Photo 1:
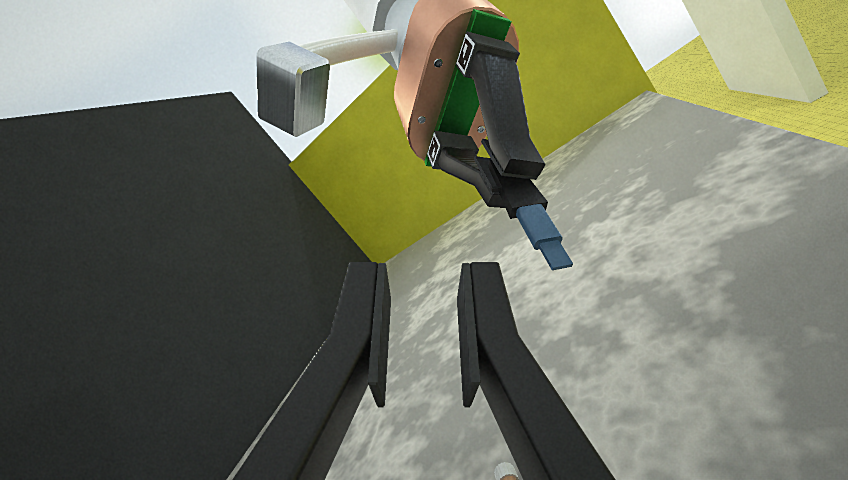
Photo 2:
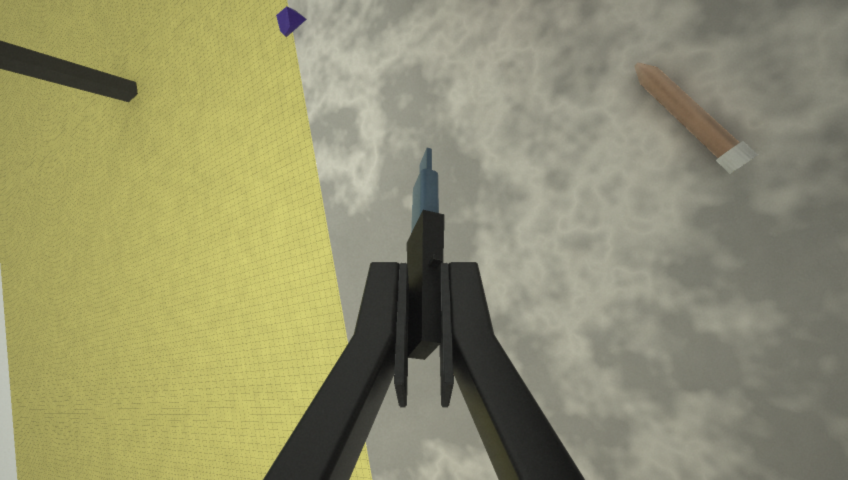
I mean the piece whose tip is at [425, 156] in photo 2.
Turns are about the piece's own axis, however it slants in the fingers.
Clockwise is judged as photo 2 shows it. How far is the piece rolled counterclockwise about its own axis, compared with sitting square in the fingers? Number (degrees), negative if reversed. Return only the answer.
-18
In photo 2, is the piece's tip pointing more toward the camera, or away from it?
Away
